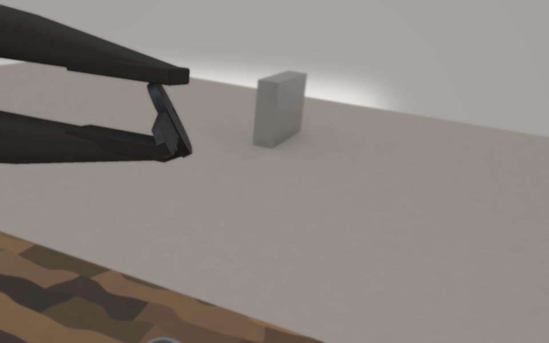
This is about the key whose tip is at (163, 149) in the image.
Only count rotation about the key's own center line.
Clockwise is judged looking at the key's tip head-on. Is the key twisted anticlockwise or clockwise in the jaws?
Anticlockwise

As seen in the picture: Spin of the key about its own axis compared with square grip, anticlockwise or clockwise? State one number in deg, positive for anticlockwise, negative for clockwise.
30

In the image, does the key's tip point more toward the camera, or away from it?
Toward
